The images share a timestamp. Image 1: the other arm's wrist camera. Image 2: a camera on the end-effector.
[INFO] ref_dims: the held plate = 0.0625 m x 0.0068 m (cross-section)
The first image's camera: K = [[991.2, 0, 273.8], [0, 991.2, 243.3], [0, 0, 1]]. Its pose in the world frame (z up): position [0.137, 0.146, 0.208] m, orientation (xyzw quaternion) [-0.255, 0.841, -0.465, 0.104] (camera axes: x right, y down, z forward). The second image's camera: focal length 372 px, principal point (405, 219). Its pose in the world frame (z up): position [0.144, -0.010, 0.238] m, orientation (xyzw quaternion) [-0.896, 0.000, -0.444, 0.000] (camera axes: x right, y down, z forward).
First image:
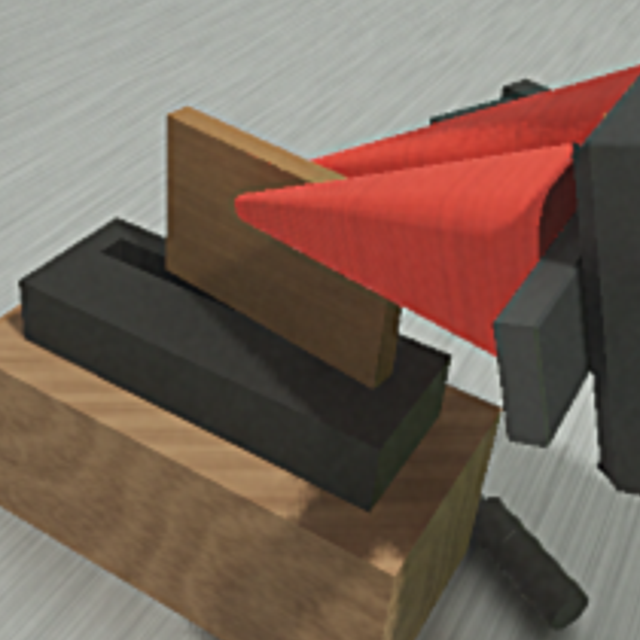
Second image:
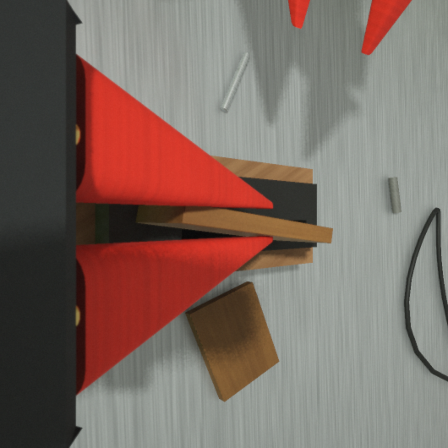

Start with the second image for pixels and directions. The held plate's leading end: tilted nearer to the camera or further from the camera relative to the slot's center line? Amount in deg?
0.0°
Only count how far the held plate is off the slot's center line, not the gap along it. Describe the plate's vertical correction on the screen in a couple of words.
Move it down
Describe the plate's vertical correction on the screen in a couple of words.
Move it down
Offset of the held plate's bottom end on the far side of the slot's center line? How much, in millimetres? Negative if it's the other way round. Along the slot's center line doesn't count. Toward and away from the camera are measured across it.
-17.0
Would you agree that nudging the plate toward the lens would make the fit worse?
Yes
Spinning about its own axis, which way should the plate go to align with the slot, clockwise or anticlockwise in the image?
It should go anticlockwise.
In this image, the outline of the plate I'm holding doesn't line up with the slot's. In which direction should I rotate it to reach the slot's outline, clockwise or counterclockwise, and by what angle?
Counterclockwise, 8.8°.
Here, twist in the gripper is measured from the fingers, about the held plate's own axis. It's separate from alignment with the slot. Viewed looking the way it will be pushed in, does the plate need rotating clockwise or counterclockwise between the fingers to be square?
counterclockwise
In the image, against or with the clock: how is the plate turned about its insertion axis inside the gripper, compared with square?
with the clock
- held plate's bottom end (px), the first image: (271, 318)
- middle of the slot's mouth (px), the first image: (215, 289)
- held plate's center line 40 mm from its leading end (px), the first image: (283, 165)
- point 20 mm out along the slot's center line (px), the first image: (217, 218)
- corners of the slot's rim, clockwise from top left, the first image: (100, 252), (121, 238), (340, 330), (323, 348)
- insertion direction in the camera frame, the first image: [-0.06, 0.84, 0.55]
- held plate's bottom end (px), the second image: (217, 225)
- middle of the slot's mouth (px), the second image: (252, 228)
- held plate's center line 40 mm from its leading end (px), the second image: (268, 226)
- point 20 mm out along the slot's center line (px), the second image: (276, 229)
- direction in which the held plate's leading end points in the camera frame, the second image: [-0.80, 0.00, 0.61]
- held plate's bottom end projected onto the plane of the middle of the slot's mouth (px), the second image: (217, 225)
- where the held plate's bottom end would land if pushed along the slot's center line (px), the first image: (271, 319)
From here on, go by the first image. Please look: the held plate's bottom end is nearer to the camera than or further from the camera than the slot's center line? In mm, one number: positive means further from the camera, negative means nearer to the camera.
-10.4
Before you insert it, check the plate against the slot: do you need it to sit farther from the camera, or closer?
Farther
